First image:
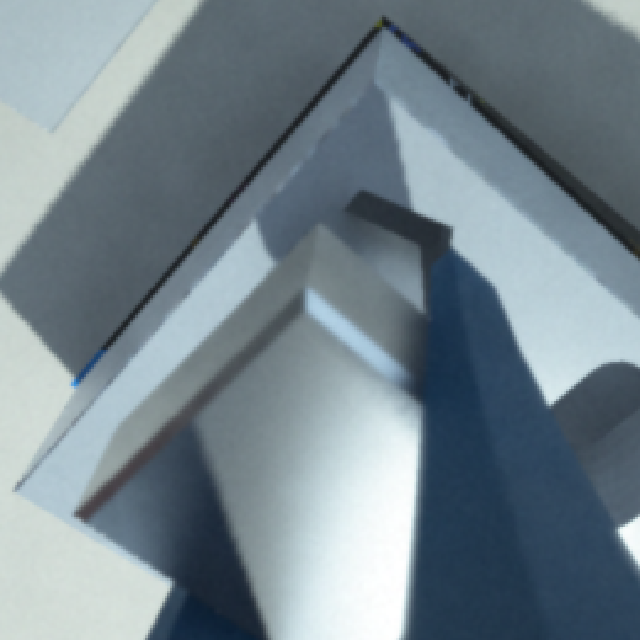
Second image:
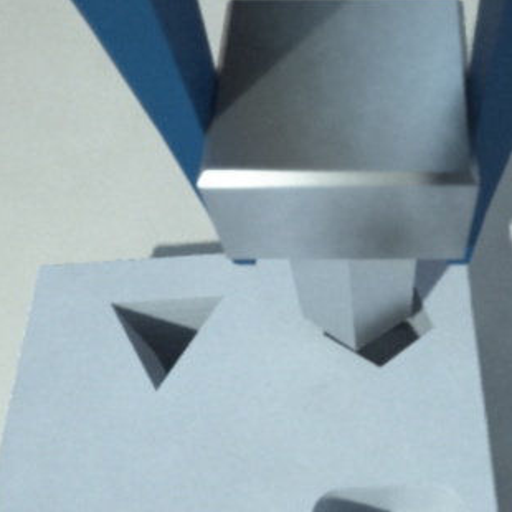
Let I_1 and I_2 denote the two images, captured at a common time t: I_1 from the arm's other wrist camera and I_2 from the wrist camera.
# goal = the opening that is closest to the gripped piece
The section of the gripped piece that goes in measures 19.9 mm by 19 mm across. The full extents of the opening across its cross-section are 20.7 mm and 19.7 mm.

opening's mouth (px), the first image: (380, 265)

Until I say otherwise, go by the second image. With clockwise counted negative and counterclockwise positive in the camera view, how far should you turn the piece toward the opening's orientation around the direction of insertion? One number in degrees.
+3°

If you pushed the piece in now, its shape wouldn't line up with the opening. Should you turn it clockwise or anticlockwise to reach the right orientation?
Turn it anticlockwise.

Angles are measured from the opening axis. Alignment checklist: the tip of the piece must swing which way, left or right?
right

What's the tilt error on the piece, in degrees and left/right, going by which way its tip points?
3° left
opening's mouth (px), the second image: (377, 315)
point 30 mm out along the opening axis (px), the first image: (368, 394)
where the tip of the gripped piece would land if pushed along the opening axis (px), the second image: (357, 306)
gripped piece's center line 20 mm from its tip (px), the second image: (352, 233)
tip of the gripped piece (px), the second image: (356, 301)
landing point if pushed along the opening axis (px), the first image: (349, 274)
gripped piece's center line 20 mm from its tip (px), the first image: (339, 355)

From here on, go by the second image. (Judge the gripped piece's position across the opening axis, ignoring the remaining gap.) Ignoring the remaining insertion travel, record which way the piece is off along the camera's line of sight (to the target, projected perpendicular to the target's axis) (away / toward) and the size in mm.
Away, 2.5 mm

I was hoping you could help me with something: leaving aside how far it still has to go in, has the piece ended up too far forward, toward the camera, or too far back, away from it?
back
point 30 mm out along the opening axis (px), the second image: (366, 209)
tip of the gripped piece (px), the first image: (348, 280)
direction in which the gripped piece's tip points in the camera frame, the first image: [0.00, -0.45, 0.89]
